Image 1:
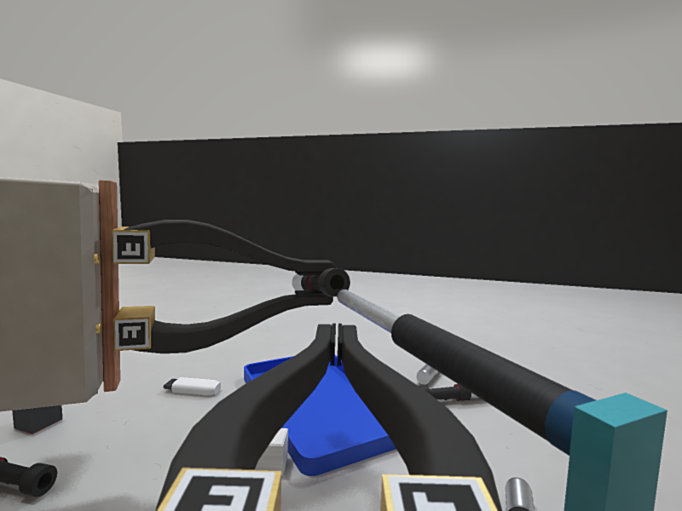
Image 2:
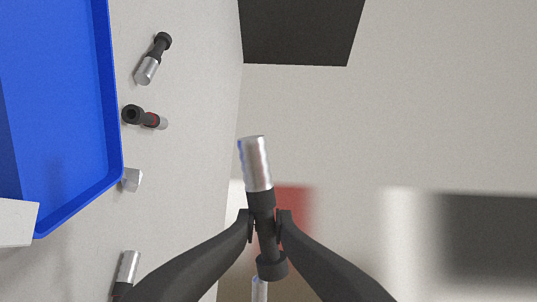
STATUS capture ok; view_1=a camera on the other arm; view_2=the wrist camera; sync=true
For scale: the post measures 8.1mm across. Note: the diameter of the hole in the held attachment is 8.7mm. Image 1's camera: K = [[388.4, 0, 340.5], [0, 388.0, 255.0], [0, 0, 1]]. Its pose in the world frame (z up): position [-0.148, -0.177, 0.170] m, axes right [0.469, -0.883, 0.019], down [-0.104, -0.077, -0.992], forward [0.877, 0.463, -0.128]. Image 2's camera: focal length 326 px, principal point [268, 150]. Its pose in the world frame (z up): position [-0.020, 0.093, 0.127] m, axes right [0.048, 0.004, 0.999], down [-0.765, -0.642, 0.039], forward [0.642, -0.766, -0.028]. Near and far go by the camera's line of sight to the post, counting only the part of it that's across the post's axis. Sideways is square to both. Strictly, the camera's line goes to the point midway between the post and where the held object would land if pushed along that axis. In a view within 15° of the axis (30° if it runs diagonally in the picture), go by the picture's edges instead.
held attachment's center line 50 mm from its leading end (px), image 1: [309, 282]
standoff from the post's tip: 3.2 mm
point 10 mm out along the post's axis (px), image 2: [260, 258]
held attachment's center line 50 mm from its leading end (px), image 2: [257, 180]
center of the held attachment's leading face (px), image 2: [273, 273]

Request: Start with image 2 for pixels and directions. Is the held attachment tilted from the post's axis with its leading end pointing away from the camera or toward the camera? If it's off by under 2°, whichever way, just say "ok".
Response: ok
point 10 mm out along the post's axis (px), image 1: [335, 292]
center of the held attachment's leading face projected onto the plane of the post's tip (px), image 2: [273, 278]

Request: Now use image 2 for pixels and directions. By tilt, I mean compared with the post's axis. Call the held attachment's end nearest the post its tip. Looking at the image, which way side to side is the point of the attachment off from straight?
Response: Right

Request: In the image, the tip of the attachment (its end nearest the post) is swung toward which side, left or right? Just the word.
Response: right

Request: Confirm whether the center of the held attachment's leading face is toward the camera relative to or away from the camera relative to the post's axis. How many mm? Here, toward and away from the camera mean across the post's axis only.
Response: toward, 2.1 mm

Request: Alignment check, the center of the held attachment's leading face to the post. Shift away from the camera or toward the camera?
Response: away
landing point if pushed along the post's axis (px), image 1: [339, 283]
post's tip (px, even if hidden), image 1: [342, 295]
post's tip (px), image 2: [260, 275]
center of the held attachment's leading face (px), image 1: [337, 282]

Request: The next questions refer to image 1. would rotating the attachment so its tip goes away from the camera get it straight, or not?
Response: yes
